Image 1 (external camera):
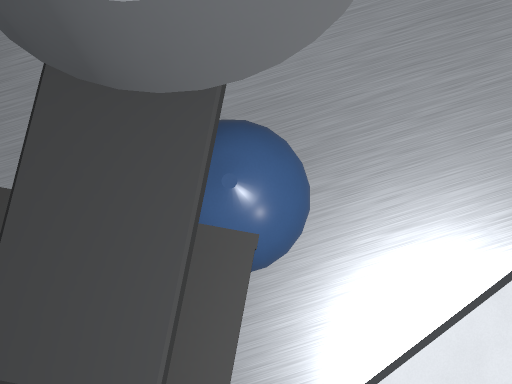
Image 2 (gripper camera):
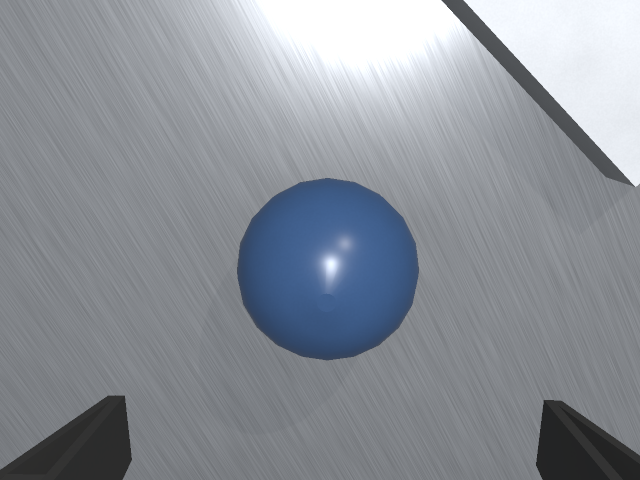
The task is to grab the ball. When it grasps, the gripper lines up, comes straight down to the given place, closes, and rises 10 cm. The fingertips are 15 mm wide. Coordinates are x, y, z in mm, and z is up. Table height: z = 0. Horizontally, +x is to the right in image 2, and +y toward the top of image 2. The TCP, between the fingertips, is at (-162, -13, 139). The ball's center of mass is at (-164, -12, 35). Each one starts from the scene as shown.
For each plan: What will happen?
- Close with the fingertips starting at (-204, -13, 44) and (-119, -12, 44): It's held firmly, and lifts cleanly.
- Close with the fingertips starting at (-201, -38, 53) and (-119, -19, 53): It slips out of the fingers as they lift.
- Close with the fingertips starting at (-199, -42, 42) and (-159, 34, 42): It's held firmly, and lifts cleanly.
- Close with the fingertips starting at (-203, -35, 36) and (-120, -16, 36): It's held firmly, and lifts cleanly.
